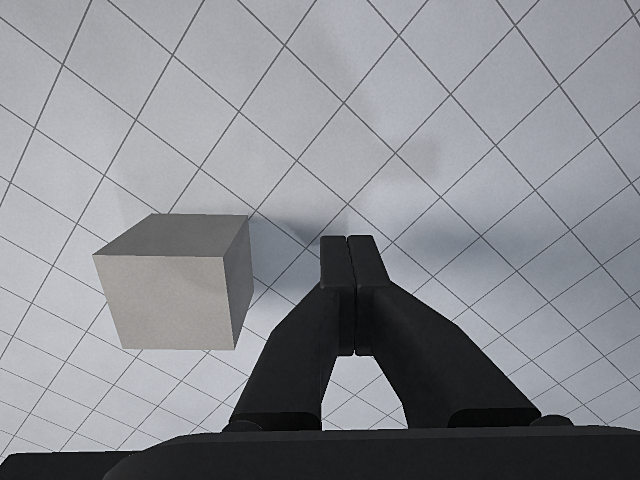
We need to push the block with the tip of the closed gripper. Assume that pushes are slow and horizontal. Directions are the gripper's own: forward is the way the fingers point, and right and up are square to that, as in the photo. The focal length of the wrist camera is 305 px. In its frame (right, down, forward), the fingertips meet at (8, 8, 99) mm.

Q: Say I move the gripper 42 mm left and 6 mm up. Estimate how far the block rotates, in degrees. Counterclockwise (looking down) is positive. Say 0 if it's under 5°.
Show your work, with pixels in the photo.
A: The push goes from (346, 266) to (214, 251).
In the photo, it goes mostly left.
The center of mass is at (190, 276). Projected to the push's height, it's at (182, 287).
The push's line passes above the center of mass.
Pushing left, above the center of mass, turns it counterclockwise.
Answer: 14
